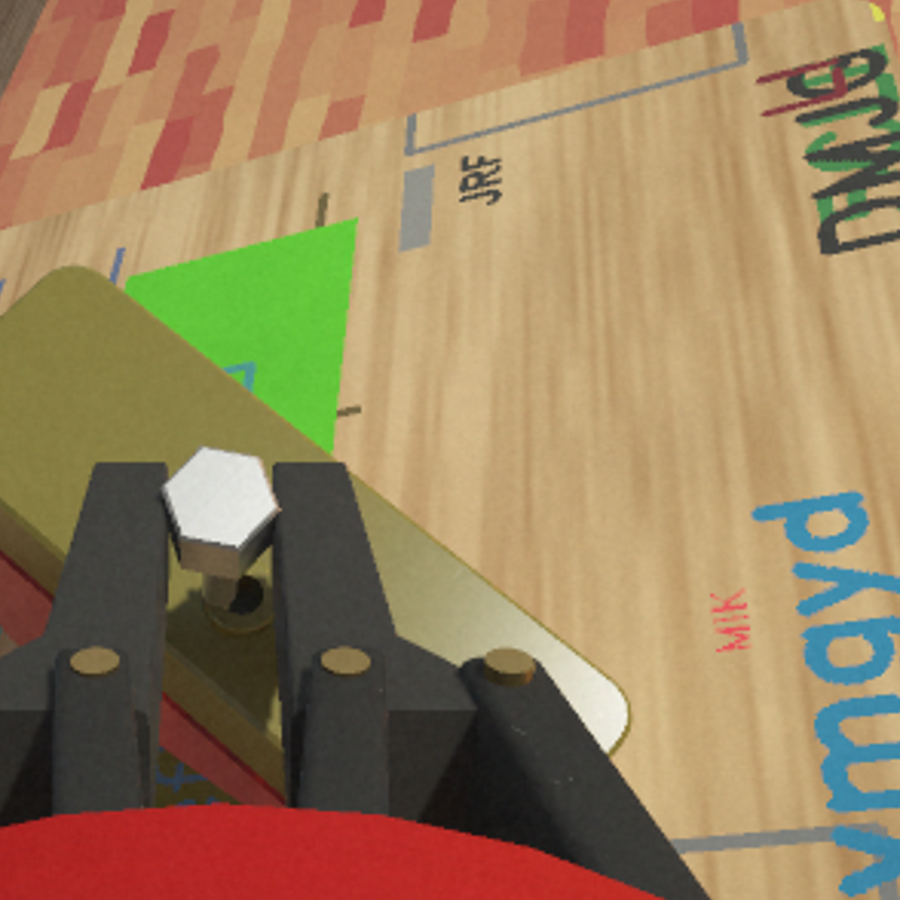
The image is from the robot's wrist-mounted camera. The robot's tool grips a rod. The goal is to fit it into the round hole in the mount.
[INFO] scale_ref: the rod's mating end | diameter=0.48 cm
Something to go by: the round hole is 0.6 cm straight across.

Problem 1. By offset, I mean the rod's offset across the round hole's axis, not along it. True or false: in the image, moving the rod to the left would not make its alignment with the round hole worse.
False
